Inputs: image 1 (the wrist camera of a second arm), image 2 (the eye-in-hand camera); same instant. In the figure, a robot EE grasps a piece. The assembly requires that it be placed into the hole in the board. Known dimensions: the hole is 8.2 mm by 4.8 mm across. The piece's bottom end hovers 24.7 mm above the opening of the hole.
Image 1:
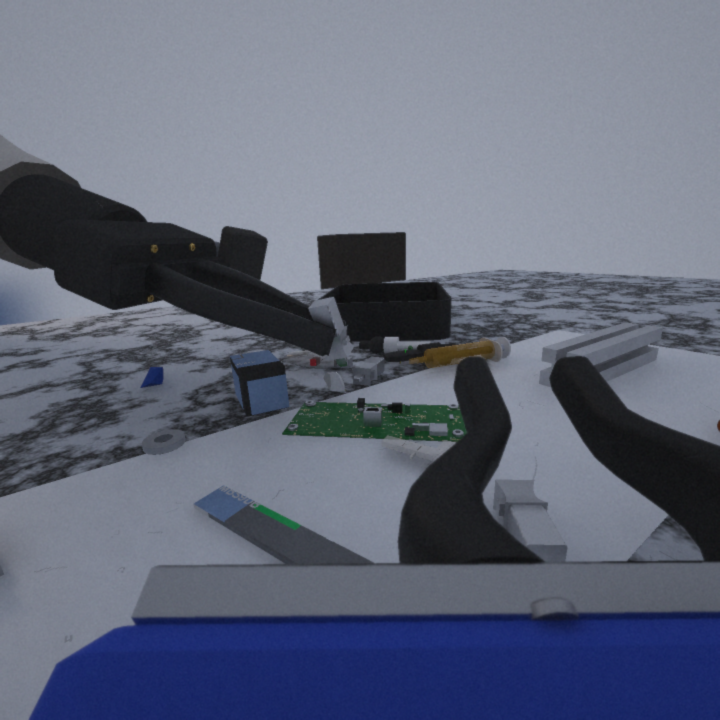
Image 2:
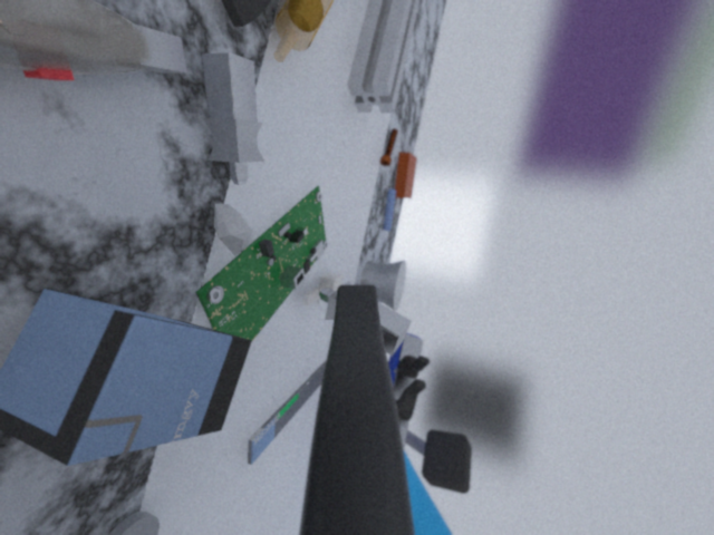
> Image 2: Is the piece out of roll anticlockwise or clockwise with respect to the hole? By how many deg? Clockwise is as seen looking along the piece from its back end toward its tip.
Hard to tell from this view: somewhere between 17 deg clockwise and 12 deg anticlockwise. I'd look again from closer, or from another side.
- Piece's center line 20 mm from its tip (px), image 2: (355, 311)
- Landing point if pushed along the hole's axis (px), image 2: (278, 281)
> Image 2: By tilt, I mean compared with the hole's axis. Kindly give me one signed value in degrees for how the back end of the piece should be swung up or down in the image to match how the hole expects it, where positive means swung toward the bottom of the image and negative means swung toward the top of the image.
-17°
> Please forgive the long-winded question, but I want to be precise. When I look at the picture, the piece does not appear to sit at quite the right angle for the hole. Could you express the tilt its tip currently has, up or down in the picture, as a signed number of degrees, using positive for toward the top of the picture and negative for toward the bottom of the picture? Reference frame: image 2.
+17°
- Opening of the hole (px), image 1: (372, 409)
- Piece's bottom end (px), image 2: (321, 291)
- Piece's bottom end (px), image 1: (344, 365)
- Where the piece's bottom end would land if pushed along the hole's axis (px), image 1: (346, 400)
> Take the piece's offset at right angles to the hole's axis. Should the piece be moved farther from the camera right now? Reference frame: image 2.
Yes
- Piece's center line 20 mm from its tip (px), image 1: (334, 338)
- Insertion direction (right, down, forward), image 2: [-0.94, -0.16, 0.30]
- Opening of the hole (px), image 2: (300, 278)
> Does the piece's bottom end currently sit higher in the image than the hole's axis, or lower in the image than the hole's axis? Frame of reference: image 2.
Lower
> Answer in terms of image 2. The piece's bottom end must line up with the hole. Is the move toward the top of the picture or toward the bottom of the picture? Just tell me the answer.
Up
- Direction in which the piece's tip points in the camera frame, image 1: [0.29, 0.85, 0.44]
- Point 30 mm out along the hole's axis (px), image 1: (371, 364)
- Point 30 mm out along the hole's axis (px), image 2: (348, 288)
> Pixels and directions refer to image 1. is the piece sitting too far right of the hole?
no
